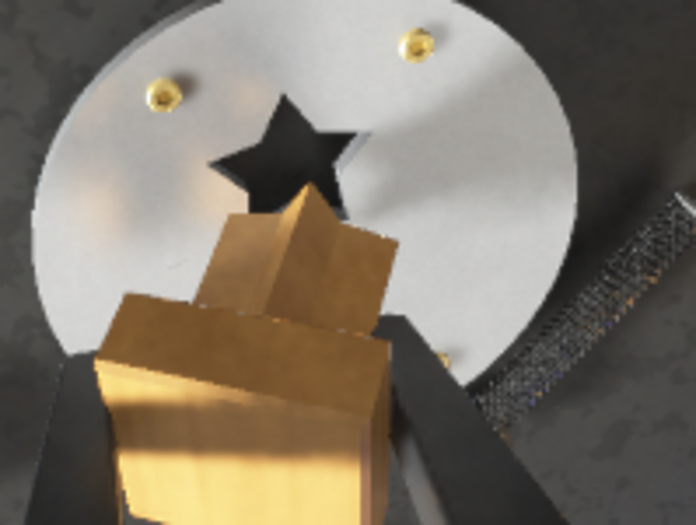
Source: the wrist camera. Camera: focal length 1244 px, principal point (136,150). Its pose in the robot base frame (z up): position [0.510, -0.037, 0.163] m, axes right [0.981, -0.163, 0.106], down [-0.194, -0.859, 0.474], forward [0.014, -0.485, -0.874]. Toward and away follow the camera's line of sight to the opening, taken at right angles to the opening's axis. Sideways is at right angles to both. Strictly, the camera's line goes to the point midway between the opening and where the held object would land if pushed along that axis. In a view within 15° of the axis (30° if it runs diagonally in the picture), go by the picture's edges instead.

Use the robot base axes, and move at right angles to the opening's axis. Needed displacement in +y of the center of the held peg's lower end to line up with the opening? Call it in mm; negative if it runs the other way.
5.1

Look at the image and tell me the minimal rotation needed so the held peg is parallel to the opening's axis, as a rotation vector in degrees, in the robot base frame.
[-11, 28, 0]

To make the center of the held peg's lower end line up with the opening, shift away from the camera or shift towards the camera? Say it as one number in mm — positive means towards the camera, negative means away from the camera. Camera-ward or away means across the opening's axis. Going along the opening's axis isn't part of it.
5.0

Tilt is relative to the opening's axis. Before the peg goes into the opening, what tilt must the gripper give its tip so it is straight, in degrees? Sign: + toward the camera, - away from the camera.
-4.4°

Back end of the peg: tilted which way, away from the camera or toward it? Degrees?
Away from the camera, 4.4°

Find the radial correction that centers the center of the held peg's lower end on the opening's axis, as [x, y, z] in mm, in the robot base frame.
[-0.3, 5.1, 0.0]

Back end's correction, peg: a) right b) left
a

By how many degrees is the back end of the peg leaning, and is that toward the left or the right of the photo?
30.0°, toward the left.

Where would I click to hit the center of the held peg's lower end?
(315,240)

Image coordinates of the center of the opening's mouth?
(292,171)

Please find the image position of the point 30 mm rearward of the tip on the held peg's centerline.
(257,412)

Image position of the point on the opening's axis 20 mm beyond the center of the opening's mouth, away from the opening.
(325,245)

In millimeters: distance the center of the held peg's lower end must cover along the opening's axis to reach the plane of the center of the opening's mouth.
11.0 mm

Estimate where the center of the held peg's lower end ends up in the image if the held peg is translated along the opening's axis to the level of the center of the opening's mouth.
(298,200)

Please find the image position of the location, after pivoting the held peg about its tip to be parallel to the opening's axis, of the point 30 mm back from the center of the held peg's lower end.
(374,376)

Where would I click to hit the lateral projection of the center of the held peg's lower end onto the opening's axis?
(309,210)

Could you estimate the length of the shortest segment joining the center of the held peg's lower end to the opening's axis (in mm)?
5.1 mm
